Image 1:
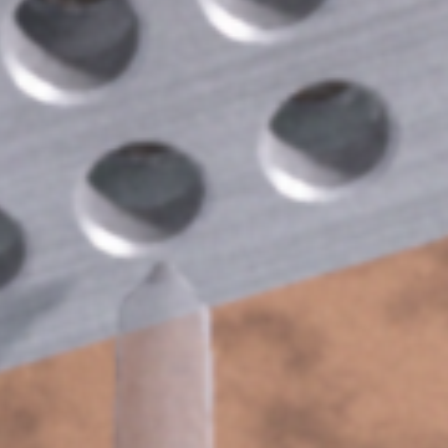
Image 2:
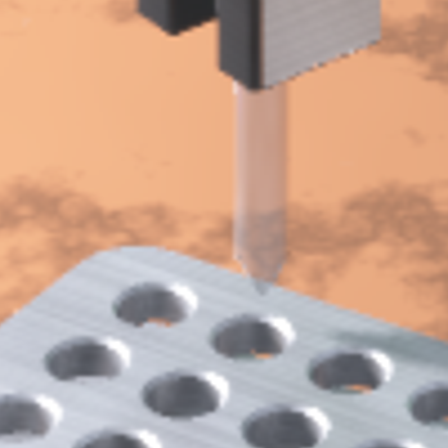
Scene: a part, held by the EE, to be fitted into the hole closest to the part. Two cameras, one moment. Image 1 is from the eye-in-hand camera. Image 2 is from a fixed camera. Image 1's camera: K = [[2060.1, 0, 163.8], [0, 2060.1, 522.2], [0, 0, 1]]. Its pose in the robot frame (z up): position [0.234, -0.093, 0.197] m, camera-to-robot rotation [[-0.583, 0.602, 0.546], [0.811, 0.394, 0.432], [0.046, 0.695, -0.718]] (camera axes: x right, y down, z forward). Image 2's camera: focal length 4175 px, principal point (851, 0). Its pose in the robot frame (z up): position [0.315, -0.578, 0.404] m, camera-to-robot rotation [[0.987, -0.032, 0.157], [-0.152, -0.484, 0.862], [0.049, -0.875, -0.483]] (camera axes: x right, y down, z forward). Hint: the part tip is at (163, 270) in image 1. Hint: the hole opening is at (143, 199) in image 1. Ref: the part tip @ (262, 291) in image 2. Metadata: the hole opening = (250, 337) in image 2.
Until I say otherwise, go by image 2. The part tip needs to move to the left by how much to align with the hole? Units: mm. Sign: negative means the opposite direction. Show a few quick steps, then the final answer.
Tip at (262, 291), hole at (250, 337)
Gap along the axis ≈ 6.3 mm
Pushed straight in, it lands at (263, 324)
Its miss has a component of 12.6 px to the right
Scale that way ≈ 6.4 px/mm
Offset = 12.6 / 6.4 = 2.0 mm
Final answer: 2.0
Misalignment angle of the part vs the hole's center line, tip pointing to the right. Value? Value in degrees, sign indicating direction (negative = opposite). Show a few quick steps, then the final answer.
Tip at (262, 291)
30 mm back along its center line: (261, 132)
If it were straight, that would be at (258, 127)
The difference has a component of 3.1 px to the right
At about 6.56 px/mm, that's 3.1 / 6.56 = 0.5 mm
Its back end leans asin(0.5 / 30) = 1° that way, so its tip points to the left
Final answer: -1
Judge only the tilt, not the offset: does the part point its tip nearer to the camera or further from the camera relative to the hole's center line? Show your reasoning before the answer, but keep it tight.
If it were straight, the part would be seen about 57° from end-on
It's seen about 54° from end-on
Its back end leans 57 - 54 = 3° nearer to the camera, so its tip points further from the camera
Final answer: further
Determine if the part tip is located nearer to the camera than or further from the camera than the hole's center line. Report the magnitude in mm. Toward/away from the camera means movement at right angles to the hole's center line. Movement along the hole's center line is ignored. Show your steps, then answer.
Image 2: tip at (262, 291), hole at (250, 337)
Image 1: tip at (163, 270), hole at (143, 199)
Let g be the gap along the axis, d the offset away from image 2's camera, and s the offset to the right in image 2
s ≈ 2.0 mm
In image 2 it looks 7.2 mm out along the axis: 0.83 g + 0.55 d = 7.2
In image 1 it looks 1.4 mm across the axis (right is positive): 0.77 d - 0.63 s = 1.4
Solving: g = 6.4 mm, d = 3.5 mm
Final answer: 3.5 mm further
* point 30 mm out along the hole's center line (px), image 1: (157, 407)
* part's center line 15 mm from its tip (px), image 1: (163, 371)
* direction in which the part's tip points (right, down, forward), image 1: [0.00, -0.68, 0.73]
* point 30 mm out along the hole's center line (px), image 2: (246, 174)
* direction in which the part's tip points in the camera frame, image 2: [-0.07, 0.85, 0.52]
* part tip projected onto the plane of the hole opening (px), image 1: (160, 230)
